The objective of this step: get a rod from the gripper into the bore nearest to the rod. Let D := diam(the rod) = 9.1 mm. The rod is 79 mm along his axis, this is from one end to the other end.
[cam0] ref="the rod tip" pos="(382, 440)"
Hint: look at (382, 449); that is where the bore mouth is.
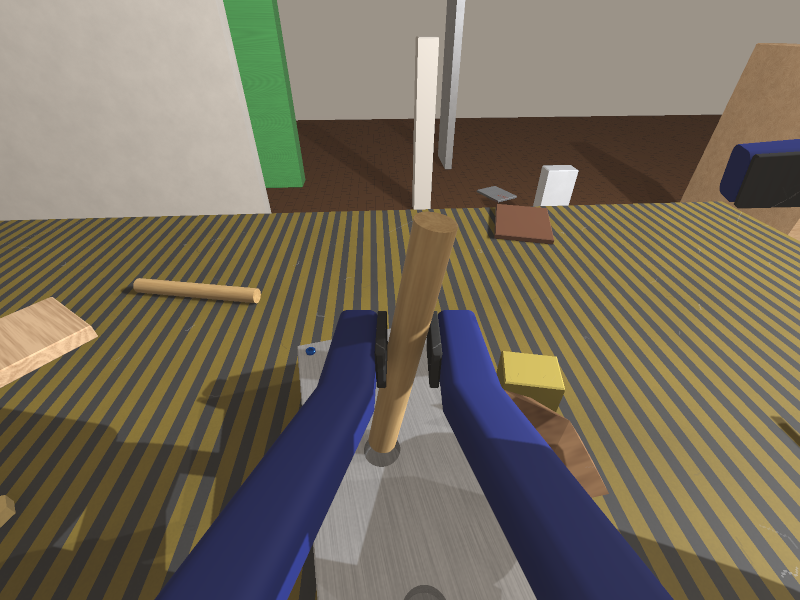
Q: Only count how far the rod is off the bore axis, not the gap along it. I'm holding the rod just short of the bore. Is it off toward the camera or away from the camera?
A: It's off away from the camera.
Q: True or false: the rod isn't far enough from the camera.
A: False
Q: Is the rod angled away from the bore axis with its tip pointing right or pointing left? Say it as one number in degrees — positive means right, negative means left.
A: -10
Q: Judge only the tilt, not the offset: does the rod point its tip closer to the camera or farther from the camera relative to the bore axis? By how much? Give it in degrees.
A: farther, 1°
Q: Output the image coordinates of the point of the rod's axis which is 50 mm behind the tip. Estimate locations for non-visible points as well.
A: (409, 328)
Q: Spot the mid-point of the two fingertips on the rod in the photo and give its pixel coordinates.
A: (407, 327)
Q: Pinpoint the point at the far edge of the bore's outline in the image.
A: (381, 433)
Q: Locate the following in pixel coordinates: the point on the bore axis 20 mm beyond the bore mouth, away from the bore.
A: (380, 411)
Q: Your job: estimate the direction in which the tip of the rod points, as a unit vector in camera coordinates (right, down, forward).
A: [-0.17, 0.78, 0.60]
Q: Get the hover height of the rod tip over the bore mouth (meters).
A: 0.0018 m
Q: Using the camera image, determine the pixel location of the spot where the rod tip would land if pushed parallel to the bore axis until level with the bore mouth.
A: (382, 443)
